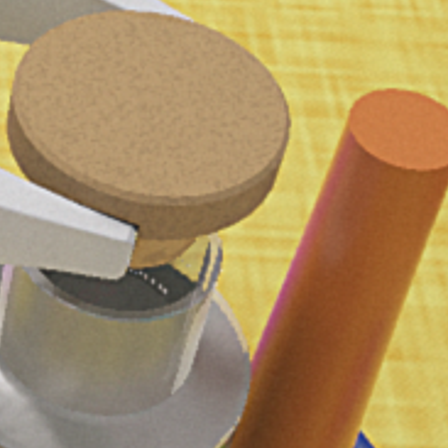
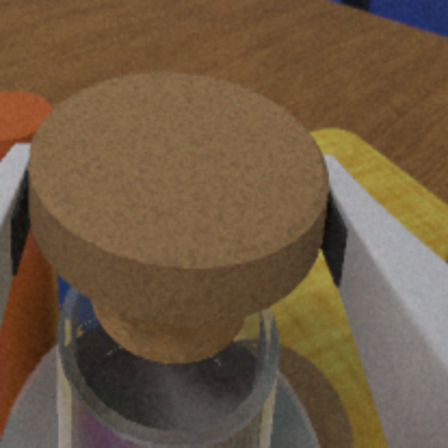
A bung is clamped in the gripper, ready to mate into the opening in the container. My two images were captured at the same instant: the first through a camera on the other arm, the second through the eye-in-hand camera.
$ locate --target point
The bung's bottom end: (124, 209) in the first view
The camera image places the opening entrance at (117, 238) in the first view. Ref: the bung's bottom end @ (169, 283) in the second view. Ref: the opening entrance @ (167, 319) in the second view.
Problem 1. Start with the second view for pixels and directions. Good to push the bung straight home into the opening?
Yes. It's lined up and straight, so slide it straight in.
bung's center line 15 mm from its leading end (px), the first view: (138, 151)
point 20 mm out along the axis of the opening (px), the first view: (135, 162)
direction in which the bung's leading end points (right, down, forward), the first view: [-0.03, 0.70, 0.71]
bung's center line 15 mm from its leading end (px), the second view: (173, 208)
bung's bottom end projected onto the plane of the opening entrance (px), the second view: (167, 319)
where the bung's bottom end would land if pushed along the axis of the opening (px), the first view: (117, 238)
